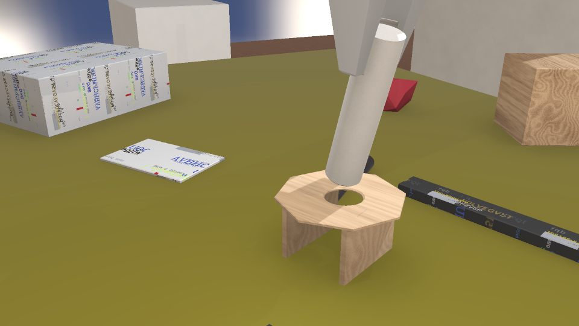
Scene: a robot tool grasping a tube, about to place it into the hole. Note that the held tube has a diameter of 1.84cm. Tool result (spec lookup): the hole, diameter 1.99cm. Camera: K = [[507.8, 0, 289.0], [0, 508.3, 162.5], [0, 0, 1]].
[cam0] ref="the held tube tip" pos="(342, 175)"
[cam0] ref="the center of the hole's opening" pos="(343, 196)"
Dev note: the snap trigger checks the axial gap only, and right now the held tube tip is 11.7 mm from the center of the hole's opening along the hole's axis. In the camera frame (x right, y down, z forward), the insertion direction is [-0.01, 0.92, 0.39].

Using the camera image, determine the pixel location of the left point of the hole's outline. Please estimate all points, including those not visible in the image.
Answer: (324, 194)
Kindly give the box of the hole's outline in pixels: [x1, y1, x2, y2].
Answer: [324, 187, 363, 204]
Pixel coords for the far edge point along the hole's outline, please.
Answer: (344, 187)
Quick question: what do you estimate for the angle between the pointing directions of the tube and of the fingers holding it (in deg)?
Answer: 11
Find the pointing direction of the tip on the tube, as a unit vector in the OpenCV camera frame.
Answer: [-0.16, 0.80, 0.58]
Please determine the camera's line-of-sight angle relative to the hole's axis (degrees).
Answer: 64
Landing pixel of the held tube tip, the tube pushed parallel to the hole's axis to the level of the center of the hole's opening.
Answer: (341, 196)
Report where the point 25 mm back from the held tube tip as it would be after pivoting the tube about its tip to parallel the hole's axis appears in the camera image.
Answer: (345, 128)
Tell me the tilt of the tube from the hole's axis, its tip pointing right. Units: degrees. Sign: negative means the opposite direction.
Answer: -11
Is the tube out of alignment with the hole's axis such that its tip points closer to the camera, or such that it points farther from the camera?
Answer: Farther
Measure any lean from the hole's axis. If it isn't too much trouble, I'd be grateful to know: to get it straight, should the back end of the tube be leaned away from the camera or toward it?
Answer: Away
